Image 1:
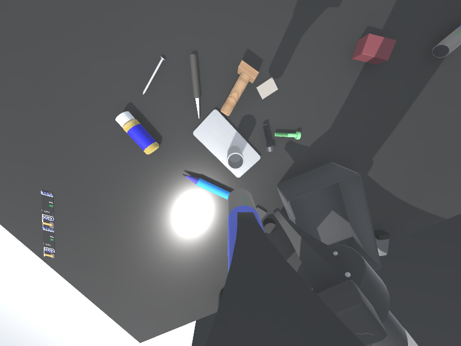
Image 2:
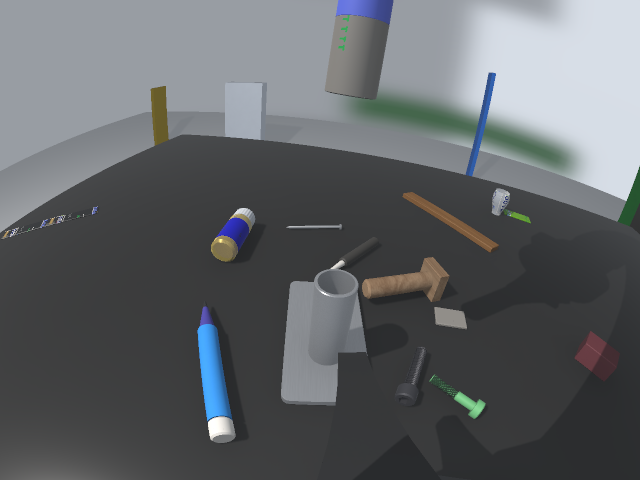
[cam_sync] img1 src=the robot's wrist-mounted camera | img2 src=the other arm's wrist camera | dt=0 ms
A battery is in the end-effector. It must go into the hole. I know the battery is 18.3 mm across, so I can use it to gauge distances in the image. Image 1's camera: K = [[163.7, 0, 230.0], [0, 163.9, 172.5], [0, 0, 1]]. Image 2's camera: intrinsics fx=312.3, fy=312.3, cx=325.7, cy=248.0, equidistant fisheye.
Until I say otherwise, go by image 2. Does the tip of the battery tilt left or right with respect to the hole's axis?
left
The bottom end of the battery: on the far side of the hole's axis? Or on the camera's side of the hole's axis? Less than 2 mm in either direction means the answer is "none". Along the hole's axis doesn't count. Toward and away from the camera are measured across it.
camera's side
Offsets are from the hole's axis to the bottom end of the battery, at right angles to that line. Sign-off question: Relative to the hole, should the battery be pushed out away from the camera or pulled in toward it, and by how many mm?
Out away from the camera, 6.5 mm
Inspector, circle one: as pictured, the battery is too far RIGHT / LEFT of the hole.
Left
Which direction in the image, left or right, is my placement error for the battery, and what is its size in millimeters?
Left, 4.0 mm
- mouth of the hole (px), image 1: x=235, y=161
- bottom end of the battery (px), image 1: x=239, y=199
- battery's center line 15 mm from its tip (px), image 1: x=241, y=209
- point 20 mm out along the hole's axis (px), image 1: x=236, y=165
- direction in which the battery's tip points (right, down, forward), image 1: [-0.02, -0.26, 0.96]
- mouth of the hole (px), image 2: x=336, y=281
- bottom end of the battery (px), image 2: x=350, y=95
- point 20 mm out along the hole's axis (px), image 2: x=341, y=248
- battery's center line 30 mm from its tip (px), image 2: x=363, y=14
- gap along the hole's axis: 8.77 cm
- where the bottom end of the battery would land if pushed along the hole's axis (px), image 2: x=327, y=289
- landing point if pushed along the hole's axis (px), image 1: x=236, y=167
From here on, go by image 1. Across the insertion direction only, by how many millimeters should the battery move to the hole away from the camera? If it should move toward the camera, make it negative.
-7.6 mm
